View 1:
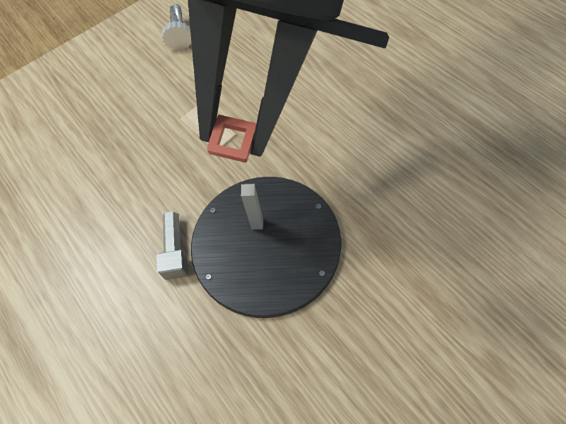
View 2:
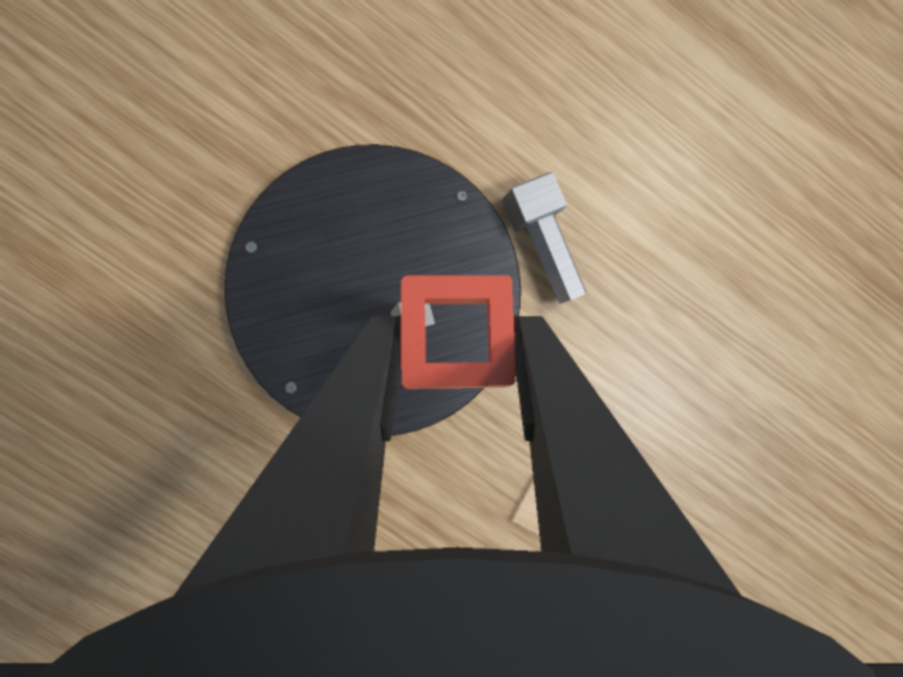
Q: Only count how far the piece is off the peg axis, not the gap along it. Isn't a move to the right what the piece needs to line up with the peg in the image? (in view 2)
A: No
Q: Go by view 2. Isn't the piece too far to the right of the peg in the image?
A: Yes
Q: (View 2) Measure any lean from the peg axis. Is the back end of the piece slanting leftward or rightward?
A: It slants leftward.
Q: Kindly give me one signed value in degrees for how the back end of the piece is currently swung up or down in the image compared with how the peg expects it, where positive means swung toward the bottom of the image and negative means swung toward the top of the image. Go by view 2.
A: -9°
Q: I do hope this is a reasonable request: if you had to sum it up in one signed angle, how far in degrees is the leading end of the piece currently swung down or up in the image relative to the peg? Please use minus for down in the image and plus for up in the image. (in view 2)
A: -9°
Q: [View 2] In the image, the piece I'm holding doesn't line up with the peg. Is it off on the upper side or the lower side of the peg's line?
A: lower
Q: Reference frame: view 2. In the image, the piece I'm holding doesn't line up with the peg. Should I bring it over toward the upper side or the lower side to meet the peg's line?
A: upper
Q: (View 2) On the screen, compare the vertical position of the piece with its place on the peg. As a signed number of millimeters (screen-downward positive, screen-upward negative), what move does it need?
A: -6.9 mm
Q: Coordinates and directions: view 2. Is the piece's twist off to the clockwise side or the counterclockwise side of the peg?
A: clockwise
